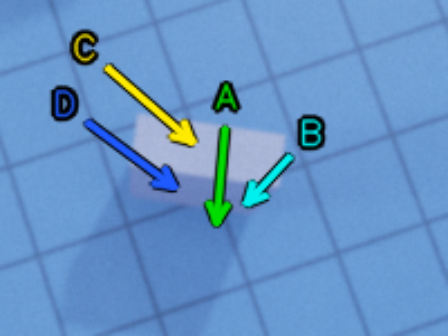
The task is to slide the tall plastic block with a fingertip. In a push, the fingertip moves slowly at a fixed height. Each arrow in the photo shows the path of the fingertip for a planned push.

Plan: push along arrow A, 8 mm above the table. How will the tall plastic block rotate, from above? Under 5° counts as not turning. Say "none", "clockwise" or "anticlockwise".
clockwise

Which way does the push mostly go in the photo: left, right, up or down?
down

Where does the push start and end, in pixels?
From (225, 129) to (216, 222)
